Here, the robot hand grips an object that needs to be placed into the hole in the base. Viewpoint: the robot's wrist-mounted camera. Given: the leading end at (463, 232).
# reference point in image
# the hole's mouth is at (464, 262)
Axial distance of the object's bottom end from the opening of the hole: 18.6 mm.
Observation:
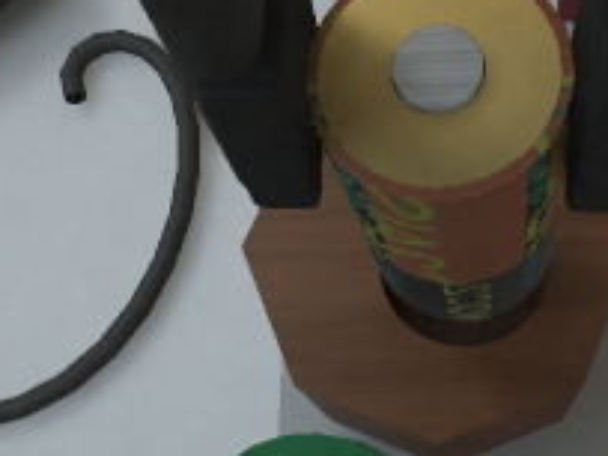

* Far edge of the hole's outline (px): (461, 182)
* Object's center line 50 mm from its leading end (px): (444, 111)
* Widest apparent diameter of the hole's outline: 171 px
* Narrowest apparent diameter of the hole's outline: 163 px
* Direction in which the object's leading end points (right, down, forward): [0.07, 0.24, 0.97]
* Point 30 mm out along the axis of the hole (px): (462, 211)
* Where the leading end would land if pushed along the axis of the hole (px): (464, 262)
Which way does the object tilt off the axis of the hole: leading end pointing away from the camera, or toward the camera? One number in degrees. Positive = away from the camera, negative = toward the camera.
0
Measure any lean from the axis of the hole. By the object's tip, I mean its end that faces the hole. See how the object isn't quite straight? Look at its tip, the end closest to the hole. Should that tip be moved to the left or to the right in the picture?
Left
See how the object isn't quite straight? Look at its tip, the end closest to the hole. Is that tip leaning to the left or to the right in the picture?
Right
